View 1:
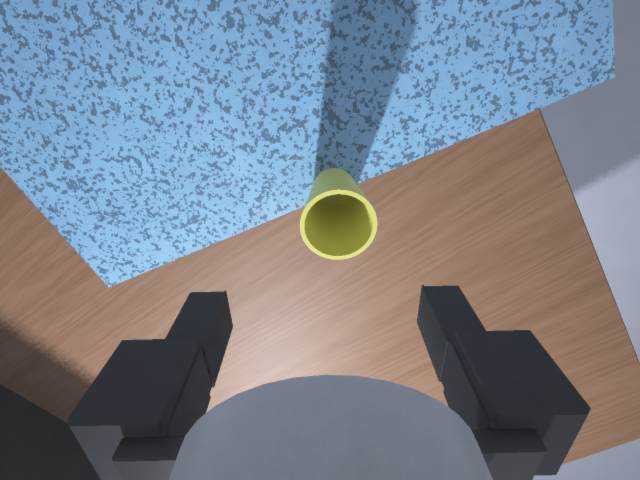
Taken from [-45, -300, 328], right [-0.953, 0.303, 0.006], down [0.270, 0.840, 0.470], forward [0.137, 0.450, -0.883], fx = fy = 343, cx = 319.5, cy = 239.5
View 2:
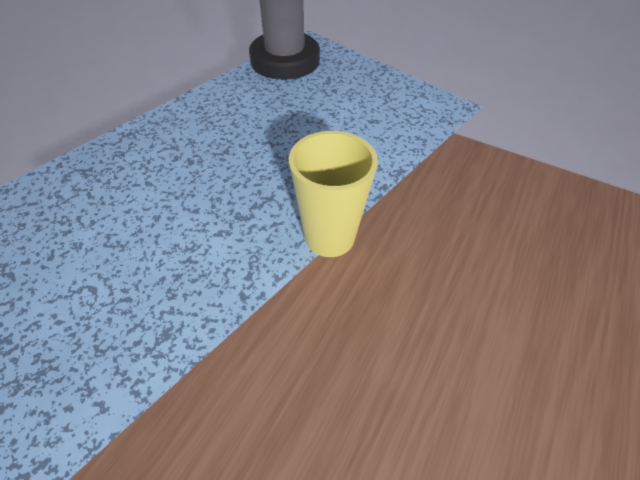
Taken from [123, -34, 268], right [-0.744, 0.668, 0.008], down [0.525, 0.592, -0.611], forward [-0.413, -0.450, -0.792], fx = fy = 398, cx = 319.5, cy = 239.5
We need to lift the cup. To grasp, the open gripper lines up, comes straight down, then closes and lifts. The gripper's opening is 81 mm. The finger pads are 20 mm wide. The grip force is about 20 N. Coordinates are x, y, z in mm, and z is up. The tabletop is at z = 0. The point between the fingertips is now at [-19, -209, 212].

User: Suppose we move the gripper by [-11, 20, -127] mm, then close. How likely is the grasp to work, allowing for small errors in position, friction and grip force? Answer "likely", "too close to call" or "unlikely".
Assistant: too close to call
